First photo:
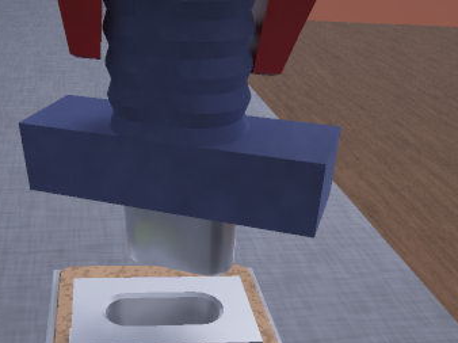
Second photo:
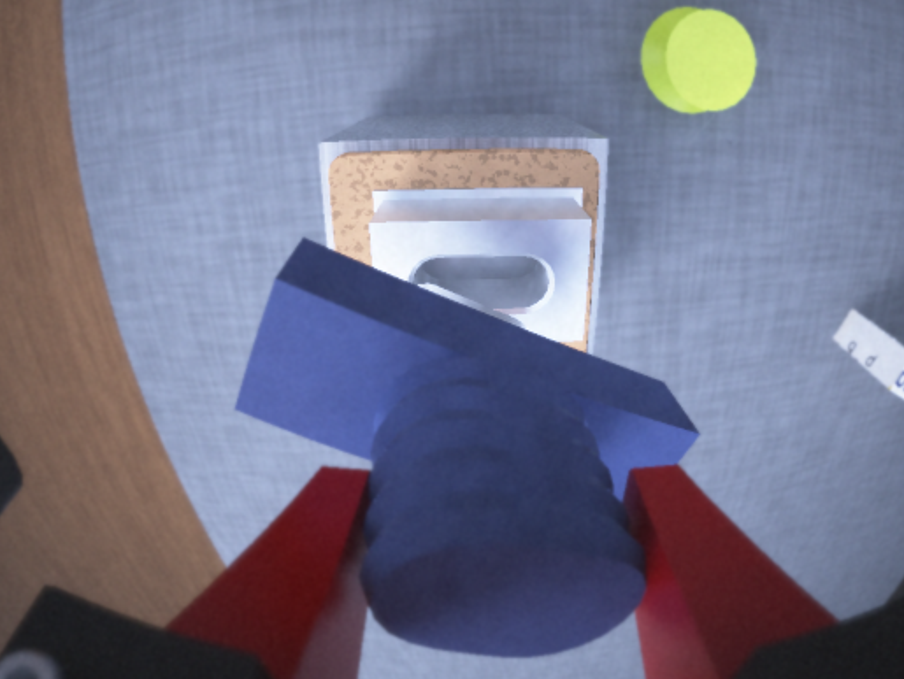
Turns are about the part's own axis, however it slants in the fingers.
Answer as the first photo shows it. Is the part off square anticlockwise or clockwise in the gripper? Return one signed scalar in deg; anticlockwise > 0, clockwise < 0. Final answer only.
-27

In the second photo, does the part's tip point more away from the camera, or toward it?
Away
